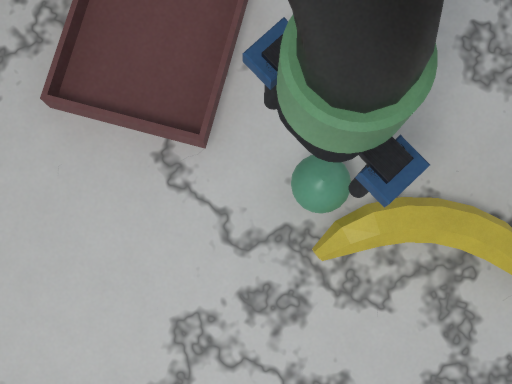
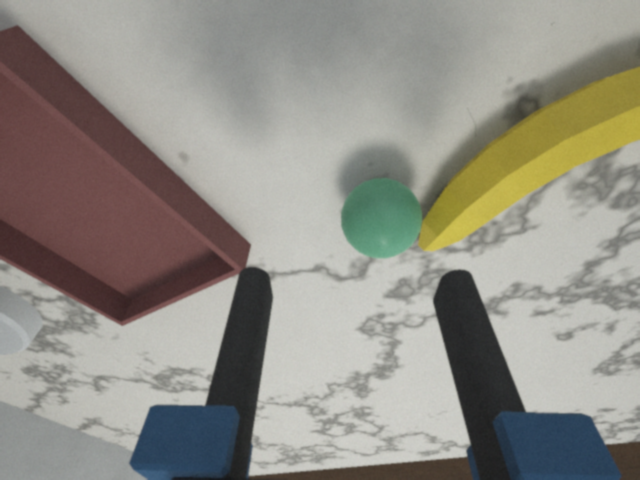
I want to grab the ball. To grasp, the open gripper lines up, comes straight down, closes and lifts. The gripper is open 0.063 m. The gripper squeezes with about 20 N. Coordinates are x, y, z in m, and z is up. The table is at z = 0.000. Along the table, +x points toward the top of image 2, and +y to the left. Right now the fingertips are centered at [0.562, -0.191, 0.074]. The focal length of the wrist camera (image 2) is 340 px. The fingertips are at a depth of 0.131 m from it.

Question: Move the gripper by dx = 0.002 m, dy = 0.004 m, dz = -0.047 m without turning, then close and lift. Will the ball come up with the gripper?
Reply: No
